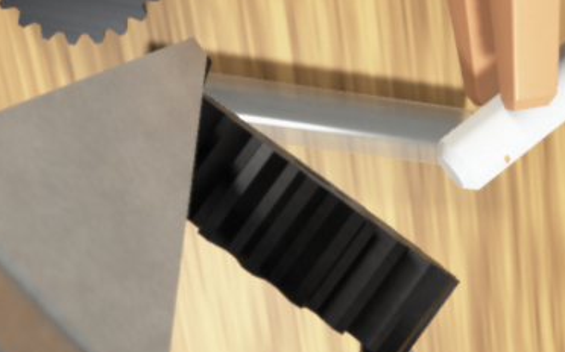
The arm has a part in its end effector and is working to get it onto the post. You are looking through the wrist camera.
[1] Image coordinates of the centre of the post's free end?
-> [450, 171]
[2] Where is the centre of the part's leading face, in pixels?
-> [322, 180]
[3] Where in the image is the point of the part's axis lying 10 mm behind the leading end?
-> [283, 233]
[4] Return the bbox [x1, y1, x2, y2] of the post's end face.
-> [437, 155, 463, 187]
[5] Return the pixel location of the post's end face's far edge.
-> [446, 173]
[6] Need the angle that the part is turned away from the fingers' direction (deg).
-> 68°
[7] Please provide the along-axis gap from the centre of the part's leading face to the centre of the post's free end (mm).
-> 16.1 mm
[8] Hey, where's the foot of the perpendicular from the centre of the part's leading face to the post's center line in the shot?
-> [367, 237]
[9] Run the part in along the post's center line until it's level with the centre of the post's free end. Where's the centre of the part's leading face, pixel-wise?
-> [405, 115]
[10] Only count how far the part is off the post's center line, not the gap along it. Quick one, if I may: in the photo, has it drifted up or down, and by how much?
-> Up, 11.0 mm
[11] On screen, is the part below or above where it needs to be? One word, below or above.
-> above
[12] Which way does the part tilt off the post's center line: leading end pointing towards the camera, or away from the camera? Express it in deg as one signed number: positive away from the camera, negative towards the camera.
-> -7
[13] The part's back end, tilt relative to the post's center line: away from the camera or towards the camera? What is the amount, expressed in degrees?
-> Away, 7°
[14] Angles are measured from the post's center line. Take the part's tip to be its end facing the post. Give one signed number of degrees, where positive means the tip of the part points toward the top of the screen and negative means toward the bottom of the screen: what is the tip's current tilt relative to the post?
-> 16
